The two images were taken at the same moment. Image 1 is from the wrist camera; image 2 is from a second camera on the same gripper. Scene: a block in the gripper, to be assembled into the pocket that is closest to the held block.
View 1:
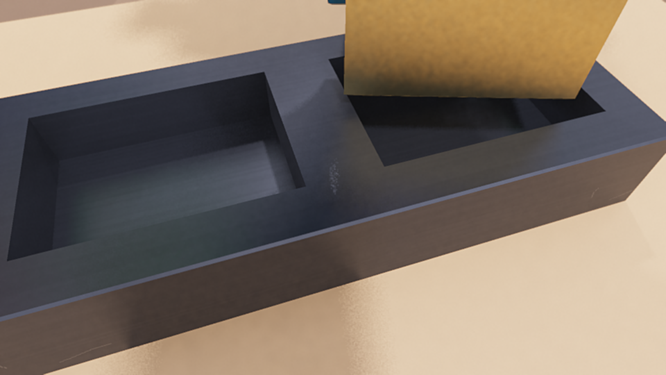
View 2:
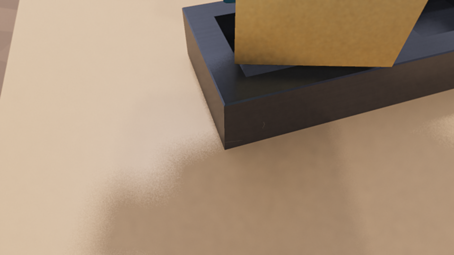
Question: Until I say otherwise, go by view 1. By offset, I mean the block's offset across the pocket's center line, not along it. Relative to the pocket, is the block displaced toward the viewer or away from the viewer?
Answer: Away from the viewer

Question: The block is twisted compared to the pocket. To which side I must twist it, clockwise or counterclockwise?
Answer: Counterclockwise

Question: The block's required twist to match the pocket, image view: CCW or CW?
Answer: CCW

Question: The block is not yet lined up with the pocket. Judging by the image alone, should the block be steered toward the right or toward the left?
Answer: Toward the right

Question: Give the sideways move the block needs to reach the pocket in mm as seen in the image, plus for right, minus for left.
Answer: +3.0 mm
